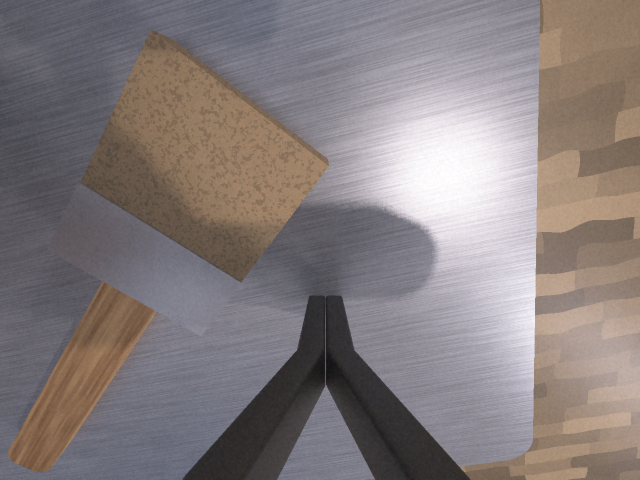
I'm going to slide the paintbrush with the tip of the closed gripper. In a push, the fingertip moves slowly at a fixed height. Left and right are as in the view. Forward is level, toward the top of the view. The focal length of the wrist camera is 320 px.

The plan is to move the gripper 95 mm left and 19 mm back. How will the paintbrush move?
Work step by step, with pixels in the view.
The push goes from (325, 313) to (70, 353).
In the view, it goes mostly left.
The center of mass is at (141, 281).
The push's line passes below the center of mass.
Pushing left, below the center of mass, turns it clockwise.
Answer: It slides, and turns clockwise by about 15° (seen from above).
